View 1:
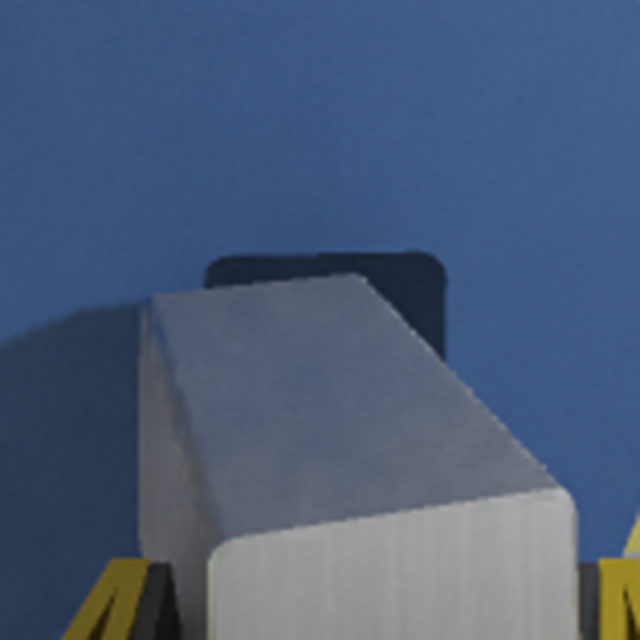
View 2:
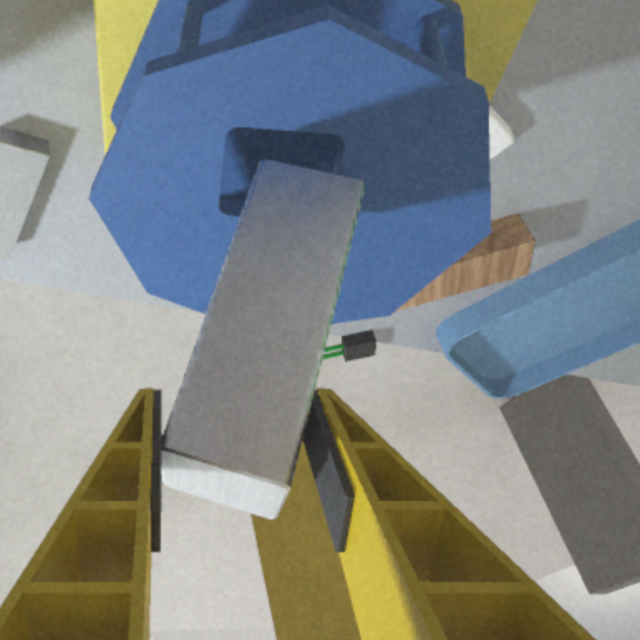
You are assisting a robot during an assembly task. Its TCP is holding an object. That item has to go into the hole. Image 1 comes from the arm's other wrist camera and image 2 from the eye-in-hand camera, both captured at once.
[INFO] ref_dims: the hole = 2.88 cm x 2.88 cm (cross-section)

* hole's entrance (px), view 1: (322, 378)
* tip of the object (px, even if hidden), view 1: (256, 402)
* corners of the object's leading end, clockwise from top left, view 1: (145, 299), (361, 276), (364, 502), (142, 536)
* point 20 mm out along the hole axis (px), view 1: (312, 461)
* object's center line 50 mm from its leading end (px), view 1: (335, 574)
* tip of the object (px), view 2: (305, 203)
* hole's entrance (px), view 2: (277, 177)
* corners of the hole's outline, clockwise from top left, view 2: (226, 125), (348, 135), (323, 223), (217, 214)
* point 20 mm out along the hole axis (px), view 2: (277, 233)
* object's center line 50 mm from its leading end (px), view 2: (253, 377)
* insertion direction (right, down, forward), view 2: [0.11, -0.80, 0.59]
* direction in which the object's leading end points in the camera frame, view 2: [0.32, -0.84, 0.44]
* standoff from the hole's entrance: 7.7 mm
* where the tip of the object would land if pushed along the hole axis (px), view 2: (304, 182)
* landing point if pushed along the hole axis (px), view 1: (262, 372)
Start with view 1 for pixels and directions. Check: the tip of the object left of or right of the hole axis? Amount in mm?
left, 7.0 mm
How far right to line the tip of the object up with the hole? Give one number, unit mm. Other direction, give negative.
7.0
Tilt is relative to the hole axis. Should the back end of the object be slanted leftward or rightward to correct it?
It should be slanted leftward.
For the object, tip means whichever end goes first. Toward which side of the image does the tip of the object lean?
Left
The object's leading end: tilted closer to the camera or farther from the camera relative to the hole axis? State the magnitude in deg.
farther, 10°
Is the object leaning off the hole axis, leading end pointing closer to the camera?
no
